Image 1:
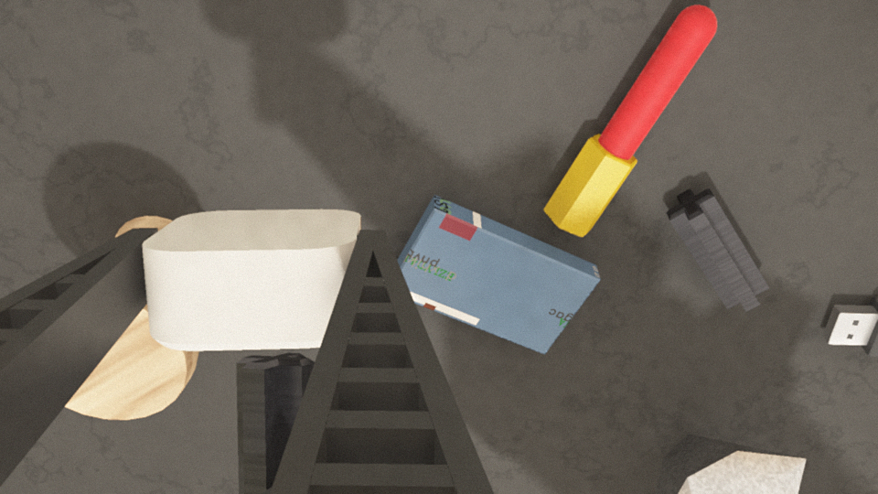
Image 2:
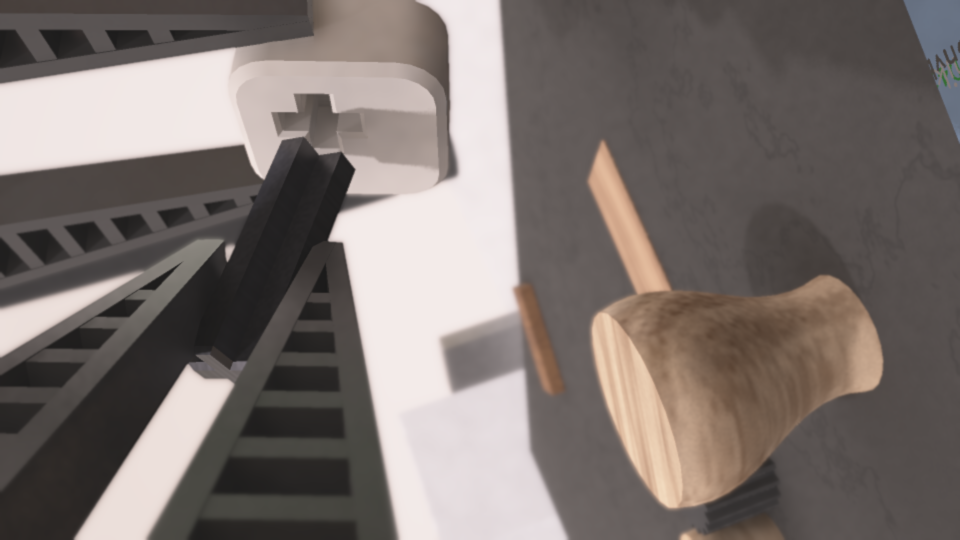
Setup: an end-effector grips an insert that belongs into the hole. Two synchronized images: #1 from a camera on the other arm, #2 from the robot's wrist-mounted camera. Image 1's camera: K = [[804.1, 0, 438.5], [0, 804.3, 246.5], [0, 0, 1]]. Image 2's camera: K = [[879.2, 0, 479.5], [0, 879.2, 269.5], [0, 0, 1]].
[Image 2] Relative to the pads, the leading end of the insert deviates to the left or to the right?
right
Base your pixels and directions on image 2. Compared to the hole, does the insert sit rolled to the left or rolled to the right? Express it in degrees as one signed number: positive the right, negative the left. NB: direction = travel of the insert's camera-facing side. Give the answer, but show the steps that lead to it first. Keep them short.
Across its leading end, its midline runs from [297, 137] to [336, 183]
Matched to the hole, that would run from [312, 138] to [322, 182]
So it's rolled about 26° to the left
Answer: -26
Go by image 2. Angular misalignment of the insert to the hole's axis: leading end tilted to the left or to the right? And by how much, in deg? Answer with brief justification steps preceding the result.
Leading end at [317, 161]
30 mm back along its center line: [251, 319]
If it were straight, that would be at [294, 324]
The difference has a component of 43.1 px to the left
At about 7.12 px/mm, that's 43.1 / 7.12 = 6.1 mm
Its tail end leans asin(6.1 / 30) = 12° that way, so its leading end points to the right
Answer: right, 12 degrees
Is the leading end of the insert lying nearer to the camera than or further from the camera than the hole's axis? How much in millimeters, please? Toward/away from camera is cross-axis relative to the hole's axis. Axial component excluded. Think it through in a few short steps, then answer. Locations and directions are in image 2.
Image 2: leading end at [317, 161], hole at [320, 125]
Image 1: leading end at [275, 357], hole at [284, 323]
Let g be the gap along the axis, d the offset away from image 2's camera, and s the offset to the right in image 2
s ≈ 0.4 mm
In image 2 it looks 5.7 mm out along the axis: 0.76 g + 0.65 d = 5.7
In image 1 it looks -1.8 mm across the axis (right is positive): -1.0 d - 0.09 s = -1.8
Solving: g = 6.0 mm, d = 1.8 mm
Answer: further, 1.8 mm
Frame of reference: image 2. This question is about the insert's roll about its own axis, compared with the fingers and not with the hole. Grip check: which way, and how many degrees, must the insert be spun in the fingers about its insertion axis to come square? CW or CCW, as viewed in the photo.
CW 26°
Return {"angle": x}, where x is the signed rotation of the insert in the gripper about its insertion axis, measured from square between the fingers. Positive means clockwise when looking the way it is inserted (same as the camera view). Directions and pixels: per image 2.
{"angle": -26}
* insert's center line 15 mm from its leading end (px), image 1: [277, 445]
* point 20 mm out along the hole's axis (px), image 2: [305, 225]
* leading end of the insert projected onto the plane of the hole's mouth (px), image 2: [321, 132]
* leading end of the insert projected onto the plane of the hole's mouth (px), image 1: [273, 323]
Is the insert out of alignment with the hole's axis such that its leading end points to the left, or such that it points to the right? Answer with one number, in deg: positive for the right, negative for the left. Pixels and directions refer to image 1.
2
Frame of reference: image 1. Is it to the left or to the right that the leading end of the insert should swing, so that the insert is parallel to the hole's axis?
left
